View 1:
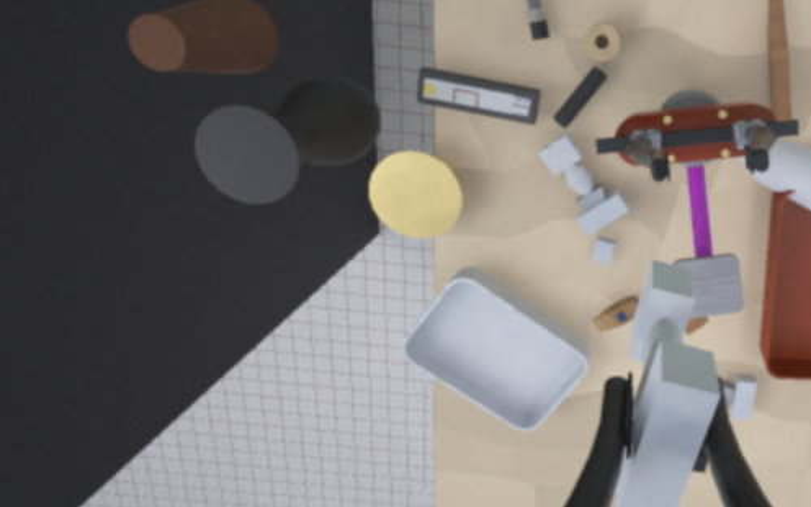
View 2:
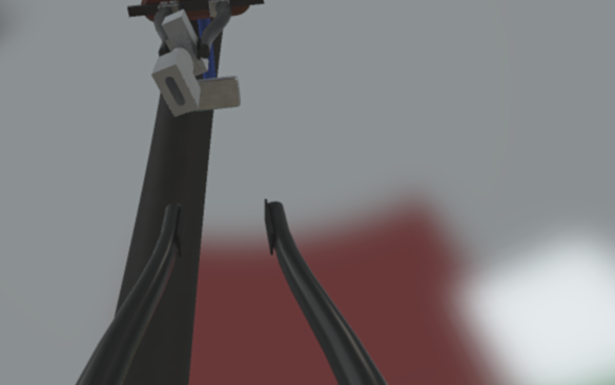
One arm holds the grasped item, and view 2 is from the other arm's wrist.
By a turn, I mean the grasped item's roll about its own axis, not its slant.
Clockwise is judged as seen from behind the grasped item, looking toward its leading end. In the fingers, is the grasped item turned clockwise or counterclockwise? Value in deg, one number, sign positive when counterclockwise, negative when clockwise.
-18

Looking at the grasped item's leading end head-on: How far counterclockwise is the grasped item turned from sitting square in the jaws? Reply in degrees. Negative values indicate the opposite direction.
+18

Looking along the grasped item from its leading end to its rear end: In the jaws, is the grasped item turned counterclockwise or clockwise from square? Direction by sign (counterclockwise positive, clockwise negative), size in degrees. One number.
+18

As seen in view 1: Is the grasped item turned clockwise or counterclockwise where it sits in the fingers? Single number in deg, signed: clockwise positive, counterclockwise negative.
+18
